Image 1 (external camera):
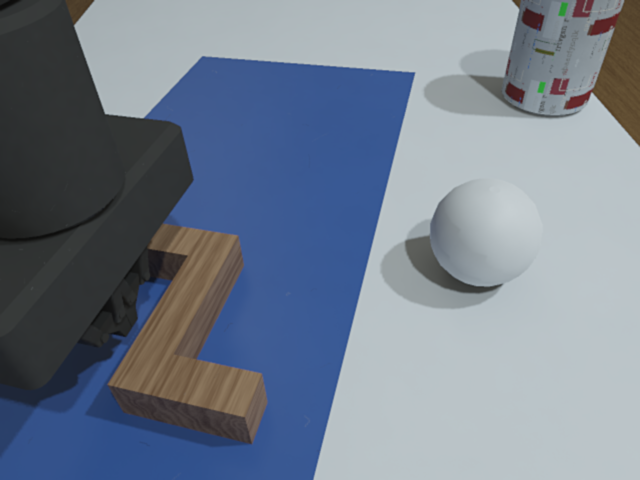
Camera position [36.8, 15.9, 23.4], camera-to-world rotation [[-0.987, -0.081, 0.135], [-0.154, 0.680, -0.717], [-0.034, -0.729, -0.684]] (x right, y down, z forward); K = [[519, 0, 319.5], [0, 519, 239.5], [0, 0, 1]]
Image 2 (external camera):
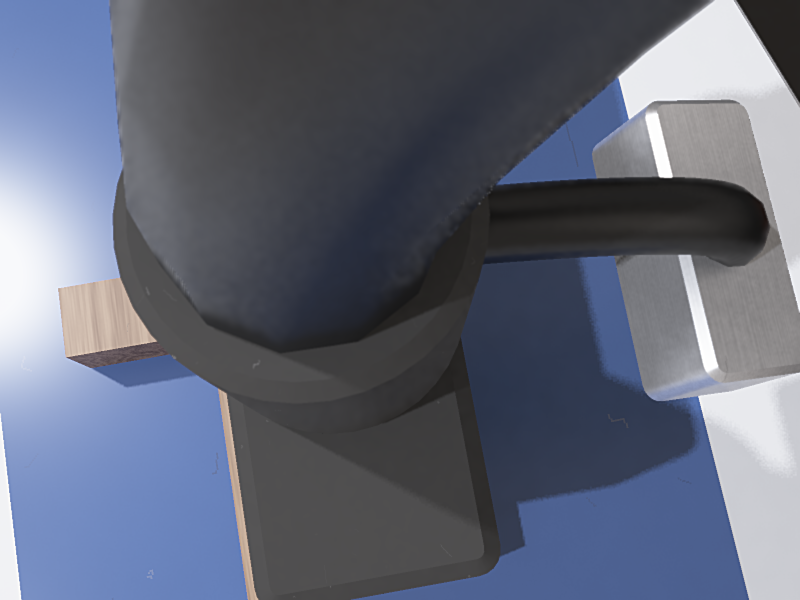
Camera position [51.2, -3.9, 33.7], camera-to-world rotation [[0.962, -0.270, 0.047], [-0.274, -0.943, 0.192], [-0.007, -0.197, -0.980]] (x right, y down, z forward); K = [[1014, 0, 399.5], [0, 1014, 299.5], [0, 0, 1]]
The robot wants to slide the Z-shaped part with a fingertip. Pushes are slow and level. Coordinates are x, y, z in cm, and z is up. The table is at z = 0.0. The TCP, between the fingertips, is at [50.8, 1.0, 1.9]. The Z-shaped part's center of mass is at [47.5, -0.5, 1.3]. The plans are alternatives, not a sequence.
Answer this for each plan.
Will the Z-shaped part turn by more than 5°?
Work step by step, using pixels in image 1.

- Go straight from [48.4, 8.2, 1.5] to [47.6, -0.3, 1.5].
Center of mass: [186, 315]
Path: [94, 469] to [182, 315]
Looking along the push, its line passes 0.1 cm left of the center of mass.
That leaves almost no lever to turn it.
Answer: No.

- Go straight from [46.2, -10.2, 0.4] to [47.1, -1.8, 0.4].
Center of mass: [186, 315]
Path: [254, 214] to [203, 308]
Looking along the push, its line passes 0.3 cm left of the center of mass.
That leaves almost no lever to turn it.
Answer: No.

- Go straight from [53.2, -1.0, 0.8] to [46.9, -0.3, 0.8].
Center of mass: [186, 315]
Path: [96, 304] to [197, 324]
Looking along the push, its line passes 0.1 cm right of the center of mass.
That leaves almost no lever to turn it.
Answer: No.
